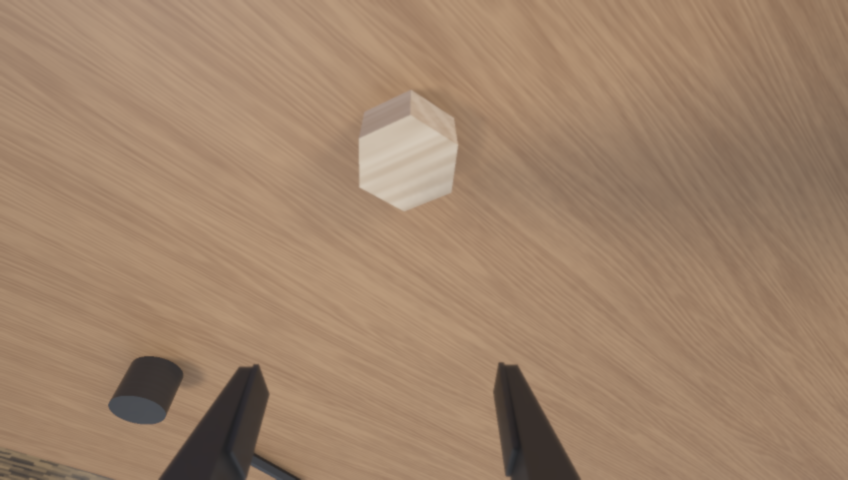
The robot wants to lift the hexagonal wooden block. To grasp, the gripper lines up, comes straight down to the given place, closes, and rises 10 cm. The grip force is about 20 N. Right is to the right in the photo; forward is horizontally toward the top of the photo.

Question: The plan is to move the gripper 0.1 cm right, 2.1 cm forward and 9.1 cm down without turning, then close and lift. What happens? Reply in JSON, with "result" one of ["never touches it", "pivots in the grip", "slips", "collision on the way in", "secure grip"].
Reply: {"result": "secure grip"}

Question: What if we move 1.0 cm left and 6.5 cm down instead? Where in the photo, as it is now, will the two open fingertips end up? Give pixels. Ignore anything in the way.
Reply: (280, 233) and (446, 233)

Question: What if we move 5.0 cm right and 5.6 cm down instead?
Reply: (438, 246) and (609, 246)

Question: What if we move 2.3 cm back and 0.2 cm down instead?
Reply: (282, 415) and (487, 413)

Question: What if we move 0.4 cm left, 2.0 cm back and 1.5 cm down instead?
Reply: (278, 374) and (471, 373)
